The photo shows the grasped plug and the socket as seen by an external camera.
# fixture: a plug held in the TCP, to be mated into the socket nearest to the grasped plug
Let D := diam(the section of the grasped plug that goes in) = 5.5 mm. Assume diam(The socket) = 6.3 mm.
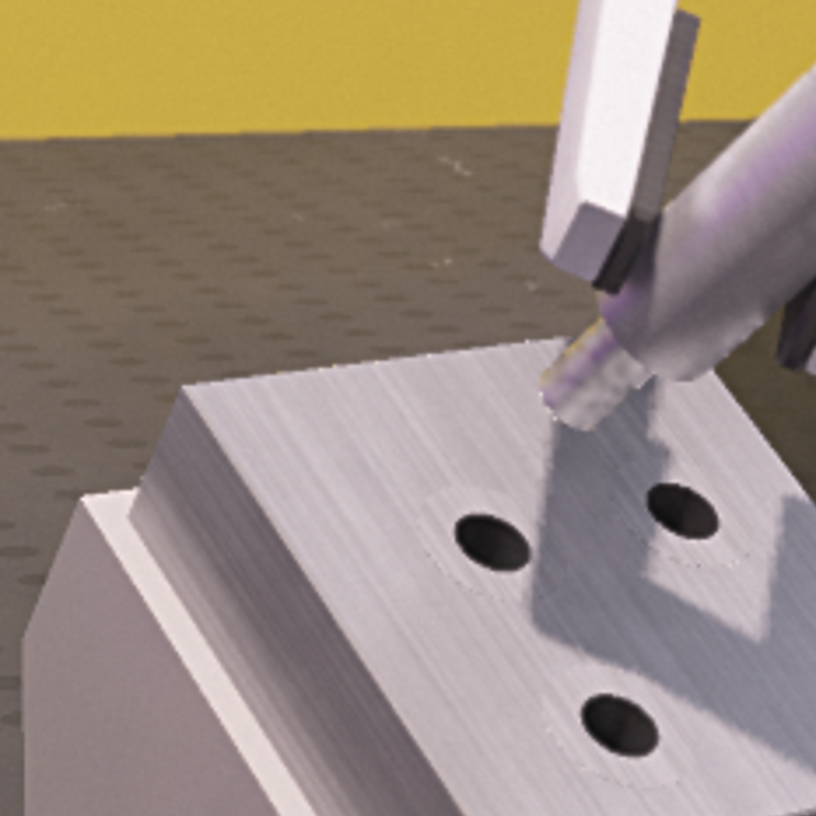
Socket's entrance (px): (492, 543)
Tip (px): (563, 404)
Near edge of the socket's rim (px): (480, 566)
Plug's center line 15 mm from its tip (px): (690, 287)
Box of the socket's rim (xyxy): [453, 513, 530, 573]
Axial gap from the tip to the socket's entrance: 14.4 mm
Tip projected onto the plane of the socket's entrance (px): (492, 542)
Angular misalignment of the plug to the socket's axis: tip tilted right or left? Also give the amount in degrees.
16.0° left
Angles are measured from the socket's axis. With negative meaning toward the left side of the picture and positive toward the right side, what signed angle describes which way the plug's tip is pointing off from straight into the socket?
-16.0°
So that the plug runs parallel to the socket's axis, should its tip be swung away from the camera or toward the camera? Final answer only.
Toward
